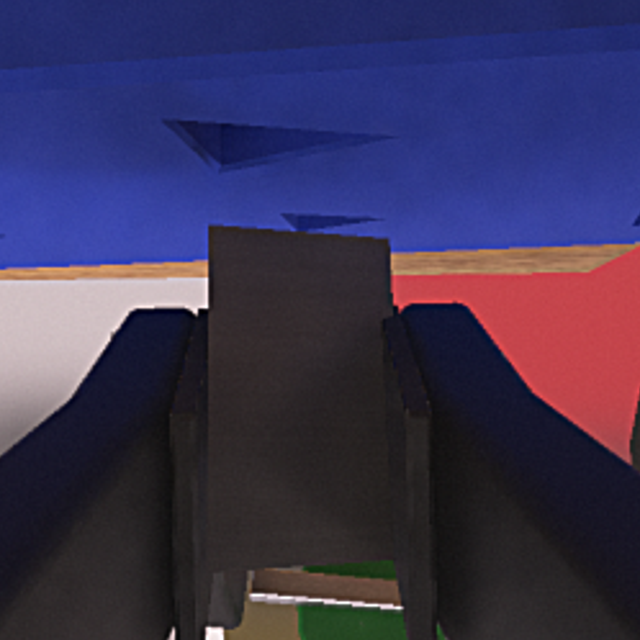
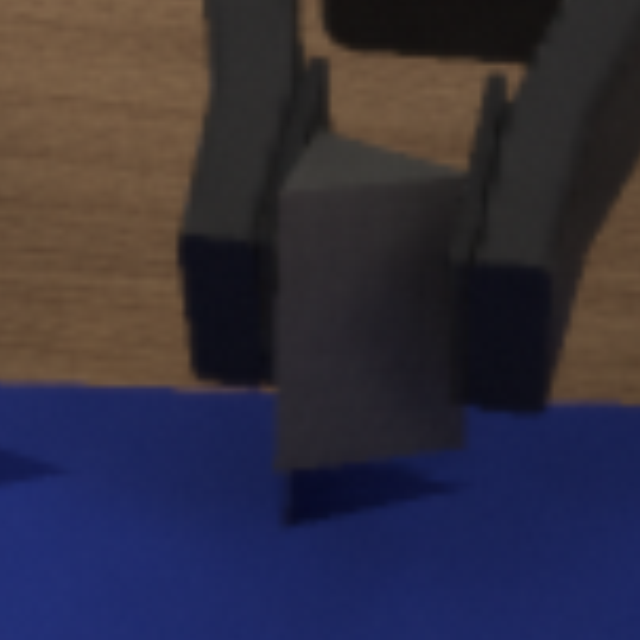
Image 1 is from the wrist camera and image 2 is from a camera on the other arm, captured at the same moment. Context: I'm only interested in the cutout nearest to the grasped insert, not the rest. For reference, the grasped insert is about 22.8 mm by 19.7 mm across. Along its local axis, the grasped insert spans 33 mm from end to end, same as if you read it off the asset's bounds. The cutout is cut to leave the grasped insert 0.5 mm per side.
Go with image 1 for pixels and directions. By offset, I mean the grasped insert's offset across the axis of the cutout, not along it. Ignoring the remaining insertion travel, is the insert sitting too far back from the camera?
Yes.
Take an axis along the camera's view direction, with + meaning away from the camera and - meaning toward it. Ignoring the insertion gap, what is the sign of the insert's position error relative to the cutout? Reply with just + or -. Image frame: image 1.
+
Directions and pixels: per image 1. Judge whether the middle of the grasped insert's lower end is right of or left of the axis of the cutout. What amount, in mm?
Right, 1.4 mm
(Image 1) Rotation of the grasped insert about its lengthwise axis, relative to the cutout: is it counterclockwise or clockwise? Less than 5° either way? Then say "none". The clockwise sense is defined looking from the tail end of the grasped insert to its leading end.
Clockwise
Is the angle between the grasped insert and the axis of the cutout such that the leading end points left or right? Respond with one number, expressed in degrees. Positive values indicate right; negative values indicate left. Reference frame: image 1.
0
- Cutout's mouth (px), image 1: (259, 144)
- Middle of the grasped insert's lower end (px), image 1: (273, 240)
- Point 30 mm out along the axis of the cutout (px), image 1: (263, 437)
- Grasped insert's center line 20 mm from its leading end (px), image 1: (276, 429)
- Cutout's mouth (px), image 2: (348, 480)
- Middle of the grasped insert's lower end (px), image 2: (350, 437)
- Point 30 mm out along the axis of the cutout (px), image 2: (356, 242)
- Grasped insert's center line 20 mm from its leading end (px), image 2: (355, 272)
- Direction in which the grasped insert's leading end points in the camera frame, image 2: [-0.04, 0.91, 0.42]
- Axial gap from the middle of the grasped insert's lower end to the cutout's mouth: 9.2 mm
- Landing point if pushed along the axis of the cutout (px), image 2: (347, 509)
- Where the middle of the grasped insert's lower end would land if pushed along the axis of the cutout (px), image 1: (272, 160)
